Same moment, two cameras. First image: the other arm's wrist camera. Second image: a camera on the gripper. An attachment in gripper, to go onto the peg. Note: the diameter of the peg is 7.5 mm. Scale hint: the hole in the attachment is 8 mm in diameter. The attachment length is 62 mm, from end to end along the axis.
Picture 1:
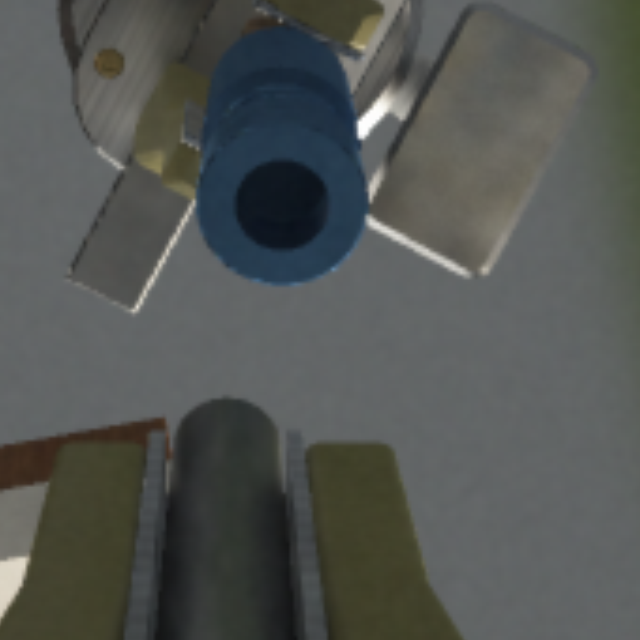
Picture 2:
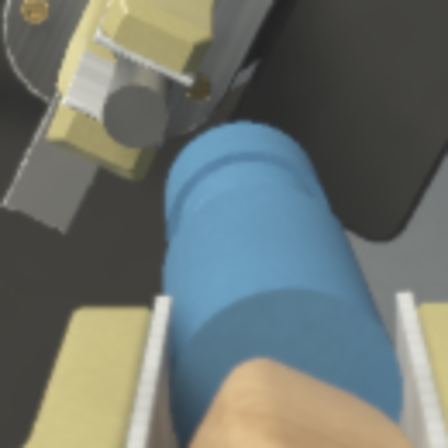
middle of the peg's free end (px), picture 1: (227, 449)
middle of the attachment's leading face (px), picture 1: (282, 205)
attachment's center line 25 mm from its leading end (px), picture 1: (280, 130)
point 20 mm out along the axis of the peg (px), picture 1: (227, 346)
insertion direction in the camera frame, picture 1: [0.00, 0.22, -0.98]
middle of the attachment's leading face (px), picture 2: (242, 195)
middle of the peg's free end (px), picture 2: (134, 116)
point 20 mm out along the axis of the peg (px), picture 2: (123, 172)
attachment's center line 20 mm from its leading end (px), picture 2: (260, 278)
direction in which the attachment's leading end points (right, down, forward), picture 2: [-0.07, -0.21, 0.97]
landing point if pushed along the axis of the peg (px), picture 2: (237, 121)
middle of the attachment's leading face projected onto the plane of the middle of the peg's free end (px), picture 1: (294, 301)

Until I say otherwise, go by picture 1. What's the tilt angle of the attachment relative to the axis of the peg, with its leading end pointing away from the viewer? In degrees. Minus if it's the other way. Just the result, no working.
2

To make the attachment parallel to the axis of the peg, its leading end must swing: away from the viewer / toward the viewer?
toward

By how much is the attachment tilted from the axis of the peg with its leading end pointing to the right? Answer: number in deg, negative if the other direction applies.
-2

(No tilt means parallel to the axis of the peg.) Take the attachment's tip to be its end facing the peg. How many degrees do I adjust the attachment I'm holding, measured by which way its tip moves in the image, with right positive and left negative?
2°

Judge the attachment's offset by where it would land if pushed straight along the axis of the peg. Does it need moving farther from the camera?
Yes.

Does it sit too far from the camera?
No.

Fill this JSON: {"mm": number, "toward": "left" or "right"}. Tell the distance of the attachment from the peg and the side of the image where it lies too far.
{"mm": 5.1, "toward": "right"}

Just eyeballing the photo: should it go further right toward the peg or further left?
It should go further left.
